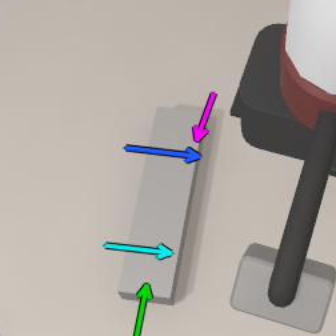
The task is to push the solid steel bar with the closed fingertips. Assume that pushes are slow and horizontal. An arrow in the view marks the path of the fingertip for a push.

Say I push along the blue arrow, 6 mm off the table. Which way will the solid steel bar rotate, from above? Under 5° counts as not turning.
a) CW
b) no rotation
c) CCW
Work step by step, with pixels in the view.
The push goes from (126, 147) to (198, 156).
In the view, it goes mostly right.
The center of mass is at (164, 202).
The push's line passes above the center of mass.
Pushing right, above the center of mass, turns it clockwise.
Answer: a
